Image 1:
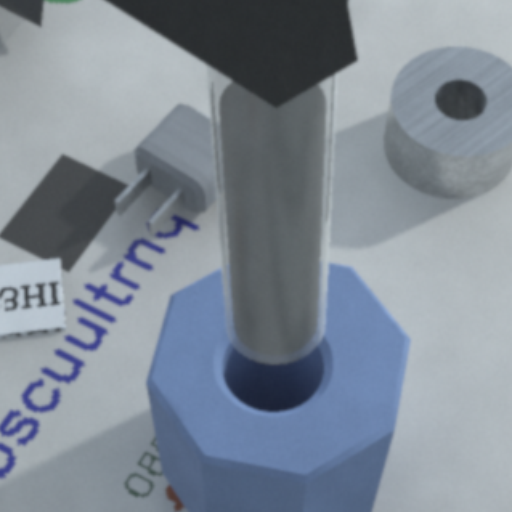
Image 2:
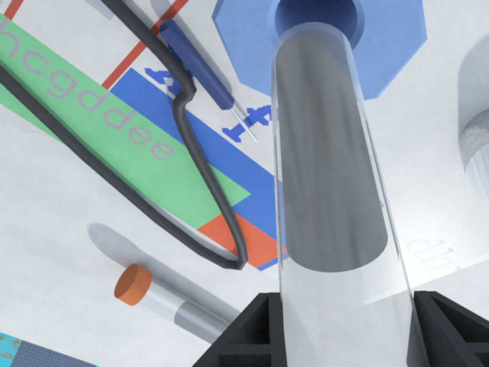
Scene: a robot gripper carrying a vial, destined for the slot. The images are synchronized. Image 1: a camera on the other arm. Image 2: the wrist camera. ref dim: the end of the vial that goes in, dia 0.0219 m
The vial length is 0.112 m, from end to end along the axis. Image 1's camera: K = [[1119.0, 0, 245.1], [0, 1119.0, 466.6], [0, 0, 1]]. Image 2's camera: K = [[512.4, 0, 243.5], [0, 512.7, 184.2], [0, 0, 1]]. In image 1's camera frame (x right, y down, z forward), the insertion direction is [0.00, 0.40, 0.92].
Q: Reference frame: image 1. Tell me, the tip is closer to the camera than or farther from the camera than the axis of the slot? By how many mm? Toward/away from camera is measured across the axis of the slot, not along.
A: closer, 0.6 mm

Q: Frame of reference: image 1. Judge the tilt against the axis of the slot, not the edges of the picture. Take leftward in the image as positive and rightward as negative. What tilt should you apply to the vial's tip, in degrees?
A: 2°

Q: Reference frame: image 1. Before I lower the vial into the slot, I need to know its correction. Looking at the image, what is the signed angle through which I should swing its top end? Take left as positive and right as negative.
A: -2°

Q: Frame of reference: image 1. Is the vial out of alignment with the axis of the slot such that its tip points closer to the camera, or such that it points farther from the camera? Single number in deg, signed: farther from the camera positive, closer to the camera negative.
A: -7

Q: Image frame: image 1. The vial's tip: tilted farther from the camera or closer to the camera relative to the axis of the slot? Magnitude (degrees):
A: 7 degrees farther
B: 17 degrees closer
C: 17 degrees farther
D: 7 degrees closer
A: D
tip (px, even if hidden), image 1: [275, 326]
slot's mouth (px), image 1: [273, 362]
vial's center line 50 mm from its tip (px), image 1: [273, 156]
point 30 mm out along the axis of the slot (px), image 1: [276, 293]
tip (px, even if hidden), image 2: [309, 57]
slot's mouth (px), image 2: [315, 24]
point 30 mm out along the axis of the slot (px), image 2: [309, 85]
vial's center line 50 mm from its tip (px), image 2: [329, 195]
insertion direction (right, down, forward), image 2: [0.14, -0.72, 0.68]
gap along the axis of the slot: 17.4 mm
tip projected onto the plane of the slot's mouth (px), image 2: [312, 24]
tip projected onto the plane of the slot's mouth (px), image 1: [273, 364]
